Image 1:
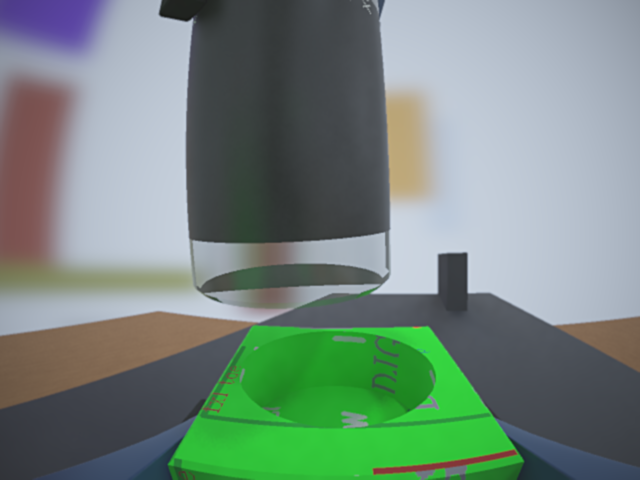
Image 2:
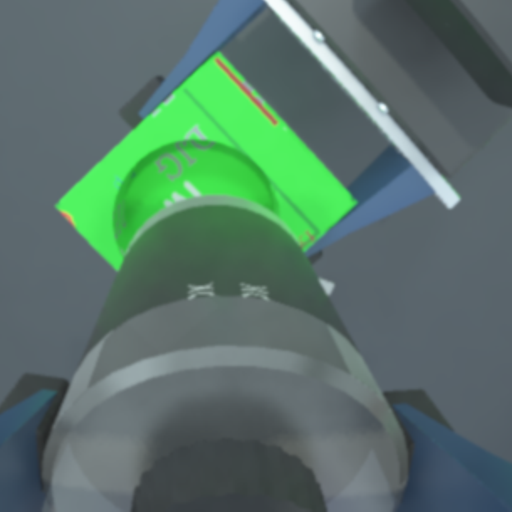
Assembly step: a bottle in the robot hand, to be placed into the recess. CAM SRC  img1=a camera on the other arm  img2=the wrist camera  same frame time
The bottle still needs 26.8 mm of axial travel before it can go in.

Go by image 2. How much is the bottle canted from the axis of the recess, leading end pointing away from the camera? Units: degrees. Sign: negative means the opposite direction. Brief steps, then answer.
If it were straight, the bottle would be seen about 20° from end-on
It's seen about 22° from end-on
Its back end leans 22 - 20 = 2° away from the camera, so its leading end points toward the camera
Answer: -2

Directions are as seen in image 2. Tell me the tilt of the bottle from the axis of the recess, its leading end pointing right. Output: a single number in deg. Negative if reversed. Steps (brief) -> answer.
Leading end at [214, 282]
50 mm back along its center line: [218, 360]
If it were straight, that would be at [213, 354]
The difference has a component of 5.9 px right
At about 4.38 px/mm, that's 5.9 / 4.38 = 1.3 mm
Its back end leans asin(1.3 / 50) = 1° that way, so its leading end points left
Answer: -1

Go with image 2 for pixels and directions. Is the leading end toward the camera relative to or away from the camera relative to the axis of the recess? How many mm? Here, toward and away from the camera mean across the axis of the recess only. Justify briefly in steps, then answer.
Image 2: leading end at [214, 282], recess at [196, 223]
Image 1: leading end at [291, 280], recess at [337, 367]
Let g be the gap along the axis, d the offset away from image 2's camera, and s the offset to the right in image 2
s ≈ 7.8 mm
In image 2 it looks 17.8 mm out along the axis: 0.24 g + 0.97 d - 0.08 s = 17.8
In image 1 it looks 25.3 mm out along the axis: 0.88 g + 0.35 d - 0.33 s = 25.3
Solving: g = 26.8 mm, d = 12.4 mm
Answer: 12.4 mm away

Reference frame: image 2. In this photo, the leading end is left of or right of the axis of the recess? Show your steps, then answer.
Leading end at [214, 282], recess at [196, 223]
Gap along the axis ≈ 26.8 mm
Pushed straight in, it lands at [215, 257]
Its miss has a component of 21.8 px right
Scale that way ≈ 2.81 px/mm
Offset = 21.8 / 2.81 = 7.8 mm
Answer: right
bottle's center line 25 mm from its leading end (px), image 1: [288, 195]
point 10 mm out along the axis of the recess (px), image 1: [338, 338]
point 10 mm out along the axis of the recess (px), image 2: [195, 229]
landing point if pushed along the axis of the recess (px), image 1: [293, 360]

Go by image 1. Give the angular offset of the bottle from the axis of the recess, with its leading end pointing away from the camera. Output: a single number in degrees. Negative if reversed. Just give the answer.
0
